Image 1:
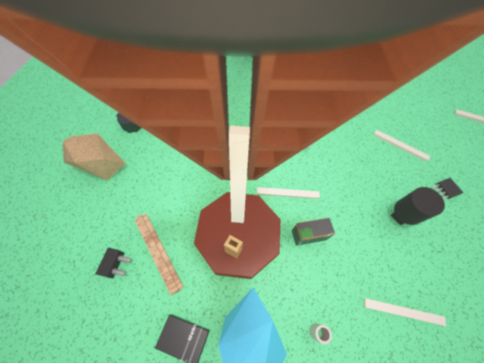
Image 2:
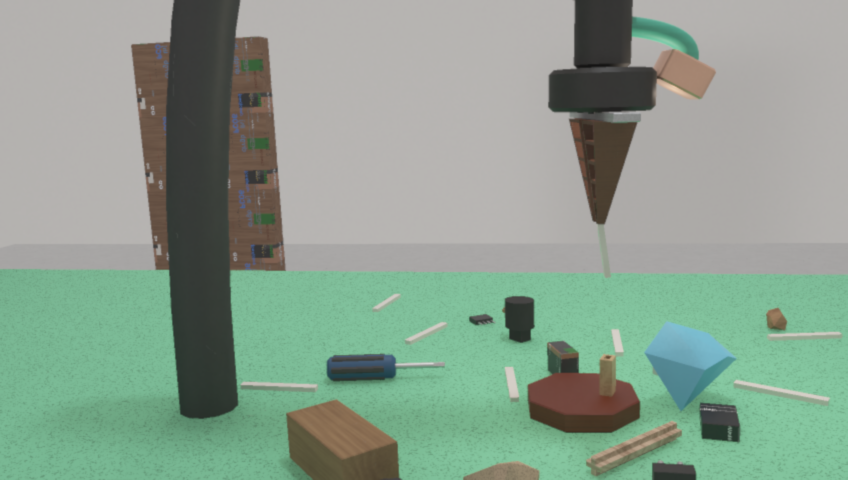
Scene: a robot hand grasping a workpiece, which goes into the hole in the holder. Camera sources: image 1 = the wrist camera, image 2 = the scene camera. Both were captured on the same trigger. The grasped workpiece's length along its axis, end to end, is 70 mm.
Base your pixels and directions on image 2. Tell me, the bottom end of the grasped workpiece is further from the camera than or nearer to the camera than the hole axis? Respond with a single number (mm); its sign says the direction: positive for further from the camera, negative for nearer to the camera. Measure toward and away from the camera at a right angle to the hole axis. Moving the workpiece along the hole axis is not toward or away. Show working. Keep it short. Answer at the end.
Image 2: tip at (607, 276), hole at (607, 357)
Image 1: tip at (237, 219), hole at (233, 243)
Let g be the gap along the axis, d the offset away from image 2's camera, and s the offset to the right in image 2
s ≈ -0.6 mm
In image 2 it looks 60.6 mm out along the axis: 0.94 g + 0.34 d = 60.6
In image 1 it looks 3.2 mm across the axis (right is positive): 0.95 d - 0.31 s = 3.2
Solving: g = 63.3 mm, d = 3.2 mm
=> 3.2
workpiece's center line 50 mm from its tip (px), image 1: (238, 165)
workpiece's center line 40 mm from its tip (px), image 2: (600, 225)
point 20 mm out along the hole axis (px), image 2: (607, 332)
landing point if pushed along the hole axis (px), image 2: (606, 355)
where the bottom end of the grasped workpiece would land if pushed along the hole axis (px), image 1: (237, 243)
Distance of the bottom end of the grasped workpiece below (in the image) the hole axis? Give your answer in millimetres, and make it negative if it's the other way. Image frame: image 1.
0.3
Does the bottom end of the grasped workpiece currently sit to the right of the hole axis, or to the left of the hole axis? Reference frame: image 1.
right
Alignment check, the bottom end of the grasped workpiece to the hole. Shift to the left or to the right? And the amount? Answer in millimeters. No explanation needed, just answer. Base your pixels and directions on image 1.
left, 3.3 mm
